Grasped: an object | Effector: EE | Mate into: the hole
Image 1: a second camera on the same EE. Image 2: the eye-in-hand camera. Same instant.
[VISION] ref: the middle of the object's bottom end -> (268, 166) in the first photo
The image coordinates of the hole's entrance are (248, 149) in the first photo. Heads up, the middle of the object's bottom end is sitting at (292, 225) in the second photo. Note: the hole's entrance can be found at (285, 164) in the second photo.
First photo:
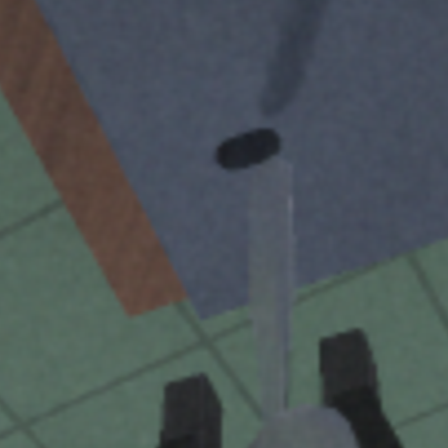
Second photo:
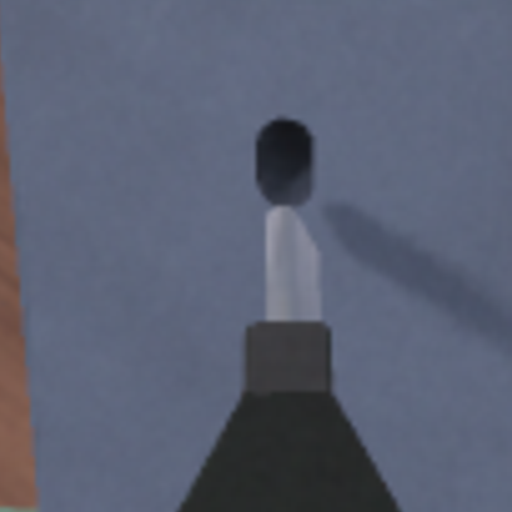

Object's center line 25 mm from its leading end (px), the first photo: (270, 239)
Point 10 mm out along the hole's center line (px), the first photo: (254, 180)
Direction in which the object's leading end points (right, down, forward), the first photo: [0.00, -0.62, 0.78]
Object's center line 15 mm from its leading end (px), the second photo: (293, 275)
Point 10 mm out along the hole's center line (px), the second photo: (274, 197)
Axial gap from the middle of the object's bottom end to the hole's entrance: 0.0104 m
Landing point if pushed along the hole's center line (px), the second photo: (303, 189)
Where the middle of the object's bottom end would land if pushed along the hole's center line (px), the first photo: (262, 133)
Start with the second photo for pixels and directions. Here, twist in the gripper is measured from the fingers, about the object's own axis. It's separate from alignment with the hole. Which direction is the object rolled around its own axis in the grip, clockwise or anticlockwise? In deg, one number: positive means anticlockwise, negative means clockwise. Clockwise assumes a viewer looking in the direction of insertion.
+28
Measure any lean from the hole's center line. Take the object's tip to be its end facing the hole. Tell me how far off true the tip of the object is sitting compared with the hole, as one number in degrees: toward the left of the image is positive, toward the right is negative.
7°
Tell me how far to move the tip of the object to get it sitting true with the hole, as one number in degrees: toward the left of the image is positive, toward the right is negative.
-7°
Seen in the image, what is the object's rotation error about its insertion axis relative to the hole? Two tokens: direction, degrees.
anticlockwise 28
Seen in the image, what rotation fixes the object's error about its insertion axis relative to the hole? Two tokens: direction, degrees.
clockwise 28
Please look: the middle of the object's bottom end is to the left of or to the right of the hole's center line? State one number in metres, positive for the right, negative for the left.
+0.0032
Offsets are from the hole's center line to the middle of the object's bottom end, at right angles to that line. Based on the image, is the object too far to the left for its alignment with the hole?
No
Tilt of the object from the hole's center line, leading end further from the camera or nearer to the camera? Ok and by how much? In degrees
Further, 6°
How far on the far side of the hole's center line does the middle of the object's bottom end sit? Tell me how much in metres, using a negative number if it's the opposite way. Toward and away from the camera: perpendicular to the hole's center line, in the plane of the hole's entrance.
+0.0026
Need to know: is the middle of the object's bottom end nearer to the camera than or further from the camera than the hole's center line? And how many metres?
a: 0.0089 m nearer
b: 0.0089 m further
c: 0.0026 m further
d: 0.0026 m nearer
c
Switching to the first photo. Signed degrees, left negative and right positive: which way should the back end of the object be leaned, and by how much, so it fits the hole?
+5°
